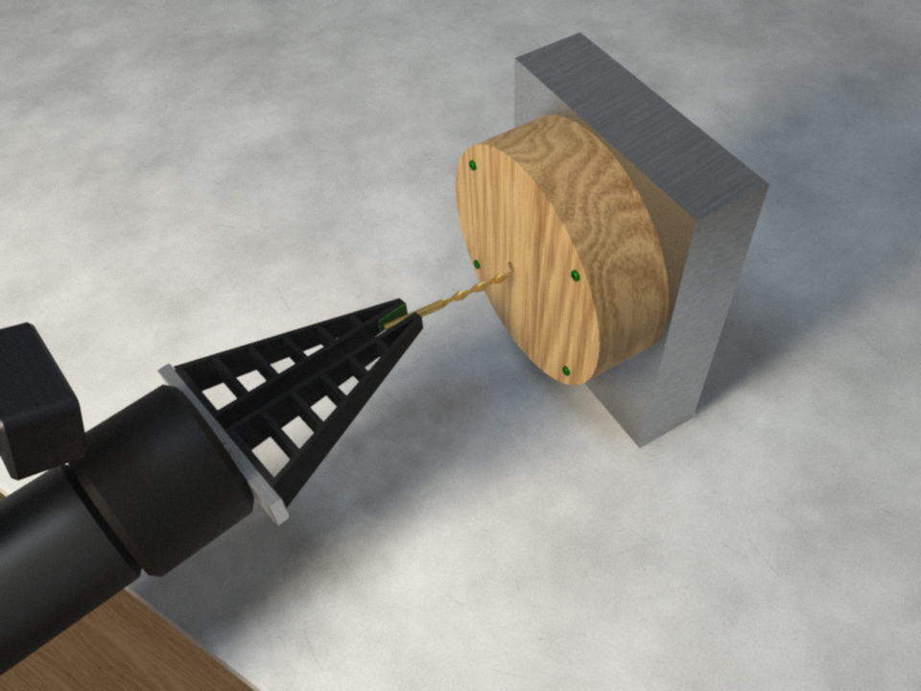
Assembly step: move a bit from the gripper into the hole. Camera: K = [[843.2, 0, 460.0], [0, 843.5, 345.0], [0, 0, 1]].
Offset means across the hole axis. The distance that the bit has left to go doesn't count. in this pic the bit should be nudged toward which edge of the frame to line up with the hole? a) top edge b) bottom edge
a
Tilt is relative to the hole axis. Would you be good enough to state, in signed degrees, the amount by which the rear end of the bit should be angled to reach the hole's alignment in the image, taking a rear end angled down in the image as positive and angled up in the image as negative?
+2°
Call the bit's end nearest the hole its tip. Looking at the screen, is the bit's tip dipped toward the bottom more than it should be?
Yes
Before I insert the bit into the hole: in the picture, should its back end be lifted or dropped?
Dropped
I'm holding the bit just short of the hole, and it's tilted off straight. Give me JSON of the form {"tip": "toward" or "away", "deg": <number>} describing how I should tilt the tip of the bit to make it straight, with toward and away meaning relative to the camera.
{"tip": "away", "deg": 2}
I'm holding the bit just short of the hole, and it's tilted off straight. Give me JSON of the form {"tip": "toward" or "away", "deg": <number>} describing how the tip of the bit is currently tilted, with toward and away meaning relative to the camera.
{"tip": "toward", "deg": 2}
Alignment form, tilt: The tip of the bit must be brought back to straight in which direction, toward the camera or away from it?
The tip must be brought back 2° away from the camera.
